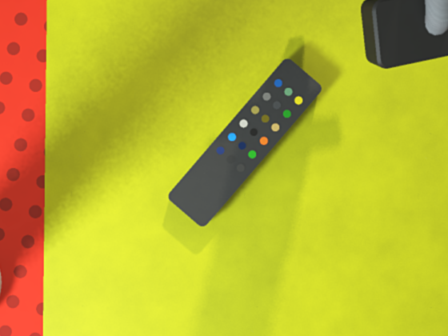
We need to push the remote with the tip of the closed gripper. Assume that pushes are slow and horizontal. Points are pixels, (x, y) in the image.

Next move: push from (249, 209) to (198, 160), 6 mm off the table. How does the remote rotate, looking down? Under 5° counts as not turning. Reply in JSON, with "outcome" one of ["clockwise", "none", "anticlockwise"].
{"outcome": "clockwise"}
